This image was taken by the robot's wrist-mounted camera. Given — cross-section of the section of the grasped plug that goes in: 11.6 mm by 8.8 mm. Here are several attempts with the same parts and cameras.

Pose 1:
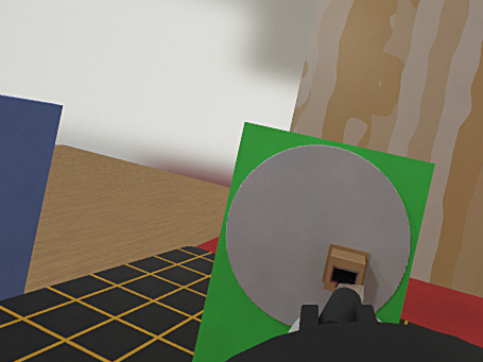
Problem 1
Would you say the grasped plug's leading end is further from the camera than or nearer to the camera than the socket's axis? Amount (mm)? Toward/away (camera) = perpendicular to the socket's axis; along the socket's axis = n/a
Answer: Further, 2 mm
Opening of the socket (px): (344, 276)
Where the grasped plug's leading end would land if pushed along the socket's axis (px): (351, 281)

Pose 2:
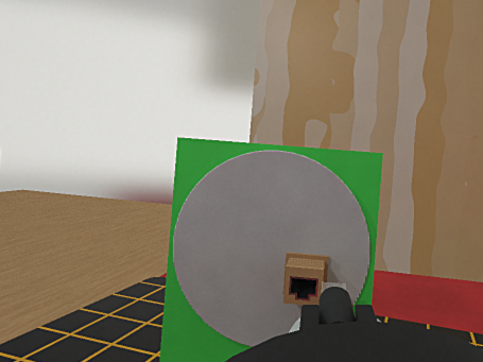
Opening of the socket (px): (303, 286)
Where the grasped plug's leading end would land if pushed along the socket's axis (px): (333, 289)

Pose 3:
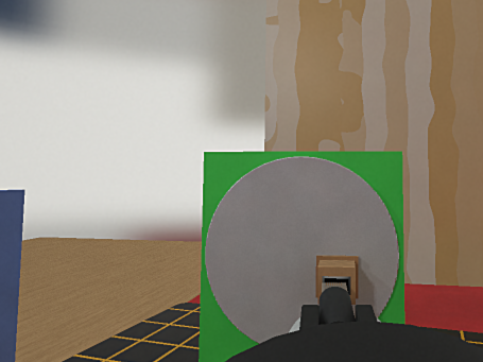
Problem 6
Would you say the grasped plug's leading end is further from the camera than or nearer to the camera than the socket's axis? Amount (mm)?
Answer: Further, 1 mm
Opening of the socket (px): (336, 285)
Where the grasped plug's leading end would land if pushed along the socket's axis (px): (333, 287)

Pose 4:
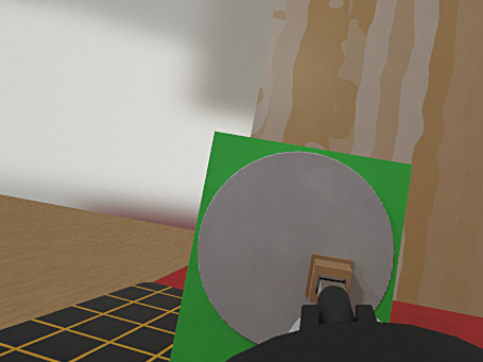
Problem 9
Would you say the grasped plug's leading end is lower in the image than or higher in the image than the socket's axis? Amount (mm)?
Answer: 0 mm
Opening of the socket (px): (330, 286)
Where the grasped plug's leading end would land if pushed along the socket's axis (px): (330, 286)

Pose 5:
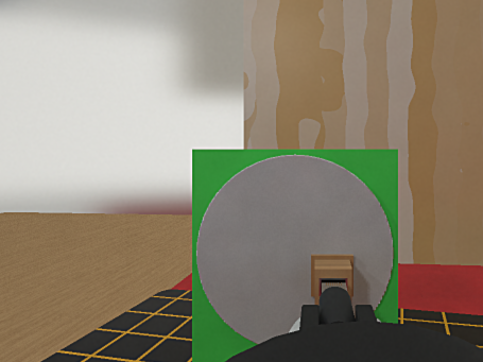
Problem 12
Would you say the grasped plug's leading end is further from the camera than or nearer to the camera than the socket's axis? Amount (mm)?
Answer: 0 mm
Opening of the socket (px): (333, 287)
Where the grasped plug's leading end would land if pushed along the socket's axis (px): (333, 287)
